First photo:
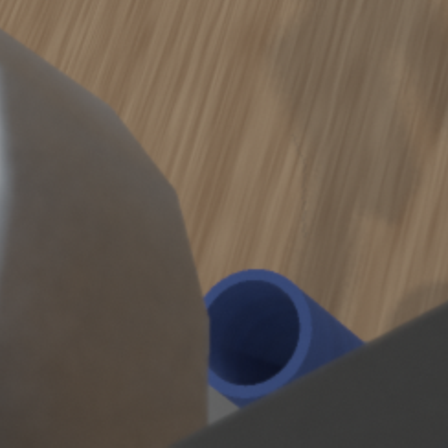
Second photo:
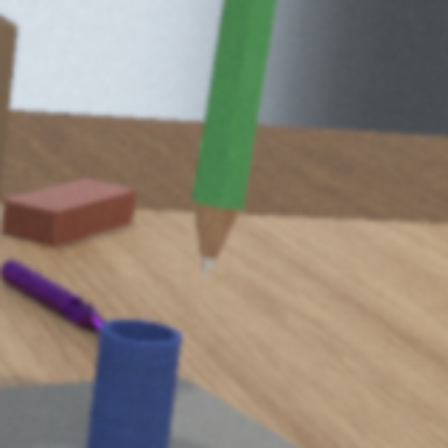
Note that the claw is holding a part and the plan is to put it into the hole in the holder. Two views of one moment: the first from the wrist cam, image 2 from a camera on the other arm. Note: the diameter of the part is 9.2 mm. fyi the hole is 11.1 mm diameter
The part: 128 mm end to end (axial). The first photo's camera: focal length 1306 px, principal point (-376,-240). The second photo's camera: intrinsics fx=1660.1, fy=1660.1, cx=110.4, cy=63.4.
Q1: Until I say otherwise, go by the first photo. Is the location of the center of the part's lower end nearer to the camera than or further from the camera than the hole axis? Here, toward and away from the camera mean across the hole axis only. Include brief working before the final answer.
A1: The first photo: leading end at (140,198), hole at (248,331)
The second photo: leading end at (205,274), hole at (141,331)
Let g be the gap along the axis, d the offset away from the first photo's camera, and s the offset downward in the first photo
s ≈ -3.8 mm
In the first photo it looks 15.0 mm out along the axis: 0.65 g + 0.76 d + 0.01 s = 15.0
In the second photo it looks 10.1 mm out along the axis: 0.96 g - 0.03 d + 0.28 s = 10.1
Solving: g = 11.9 mm, d = 9.6 mm
Answer: Further
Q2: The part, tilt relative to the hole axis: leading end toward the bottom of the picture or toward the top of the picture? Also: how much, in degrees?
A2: 4° up
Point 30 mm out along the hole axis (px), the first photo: (59,179)
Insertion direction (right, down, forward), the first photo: [0.74, 0.61, 0.28]
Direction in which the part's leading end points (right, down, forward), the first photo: [0.79, 0.56, 0.25]
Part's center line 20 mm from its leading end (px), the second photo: (225,152)
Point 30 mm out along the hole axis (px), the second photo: (162,152)
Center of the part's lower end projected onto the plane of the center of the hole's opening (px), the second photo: (196,346)
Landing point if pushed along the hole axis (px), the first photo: (209,254)
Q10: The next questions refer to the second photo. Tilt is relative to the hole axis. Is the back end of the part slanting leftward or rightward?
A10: It slants rightward.
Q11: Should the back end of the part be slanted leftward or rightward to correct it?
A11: It should be slanted leftward.
